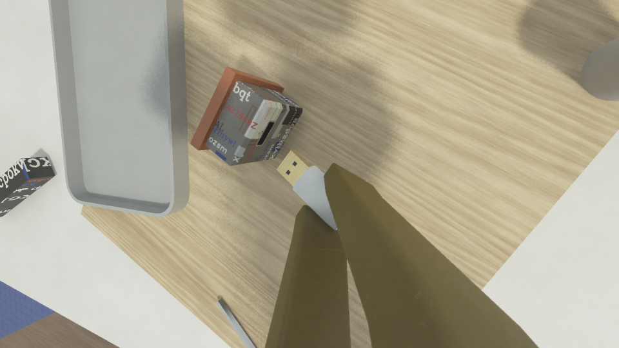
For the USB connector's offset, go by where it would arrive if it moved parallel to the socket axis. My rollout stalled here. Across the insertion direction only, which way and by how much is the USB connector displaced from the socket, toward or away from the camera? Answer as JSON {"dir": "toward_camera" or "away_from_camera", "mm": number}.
{"dir": "away_from_camera", "mm": 4}
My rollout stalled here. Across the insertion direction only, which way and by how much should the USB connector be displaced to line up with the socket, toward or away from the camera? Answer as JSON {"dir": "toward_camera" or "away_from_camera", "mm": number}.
{"dir": "toward_camera", "mm": 4}
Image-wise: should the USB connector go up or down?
Up
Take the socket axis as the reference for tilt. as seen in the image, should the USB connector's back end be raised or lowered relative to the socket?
it should be raised.
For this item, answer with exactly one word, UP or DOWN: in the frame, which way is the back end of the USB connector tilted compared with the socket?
DOWN
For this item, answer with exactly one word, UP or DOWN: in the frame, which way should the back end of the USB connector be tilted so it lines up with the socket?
UP
